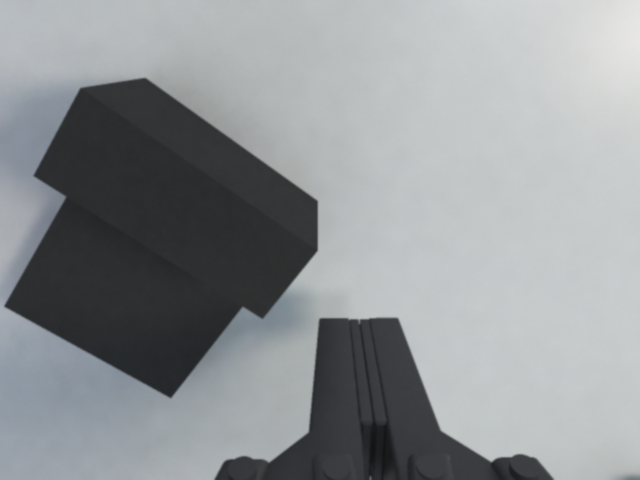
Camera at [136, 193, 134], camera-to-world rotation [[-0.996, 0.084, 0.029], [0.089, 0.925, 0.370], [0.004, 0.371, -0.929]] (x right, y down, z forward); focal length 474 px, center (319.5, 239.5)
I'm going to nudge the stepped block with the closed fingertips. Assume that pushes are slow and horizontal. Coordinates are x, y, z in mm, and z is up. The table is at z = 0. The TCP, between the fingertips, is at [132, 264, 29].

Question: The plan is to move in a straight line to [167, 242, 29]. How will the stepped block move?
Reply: It slides along with almost no turn.

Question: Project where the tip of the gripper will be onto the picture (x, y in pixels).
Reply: [210, 278]

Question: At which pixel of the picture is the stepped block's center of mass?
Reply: [174, 230]

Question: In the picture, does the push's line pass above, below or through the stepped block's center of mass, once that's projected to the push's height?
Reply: Through it

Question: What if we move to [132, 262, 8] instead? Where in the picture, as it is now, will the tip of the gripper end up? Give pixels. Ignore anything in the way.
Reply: [352, 297]
